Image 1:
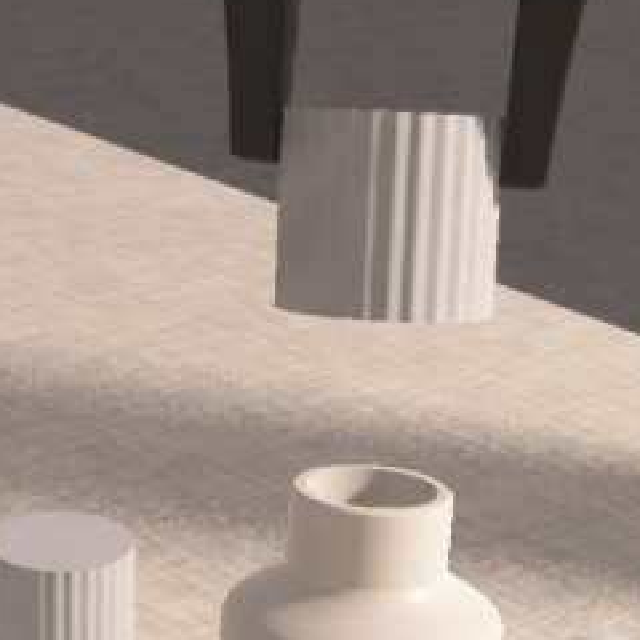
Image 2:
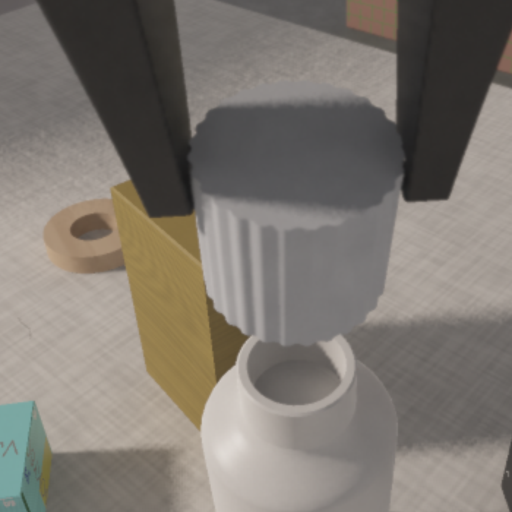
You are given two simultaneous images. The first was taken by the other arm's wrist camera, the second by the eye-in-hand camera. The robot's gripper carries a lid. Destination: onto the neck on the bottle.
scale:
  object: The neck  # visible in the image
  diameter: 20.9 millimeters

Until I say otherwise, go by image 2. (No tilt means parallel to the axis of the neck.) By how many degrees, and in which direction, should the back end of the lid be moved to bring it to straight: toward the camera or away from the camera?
6.9°, away from the camera
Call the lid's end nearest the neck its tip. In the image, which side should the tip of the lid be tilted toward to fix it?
Right
